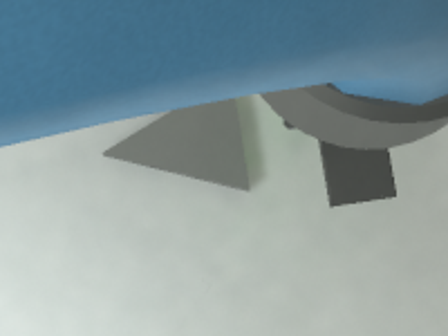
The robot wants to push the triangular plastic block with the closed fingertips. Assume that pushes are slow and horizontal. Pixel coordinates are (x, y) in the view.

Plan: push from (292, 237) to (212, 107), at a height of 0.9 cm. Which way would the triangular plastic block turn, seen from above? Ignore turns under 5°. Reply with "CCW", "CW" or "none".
CCW
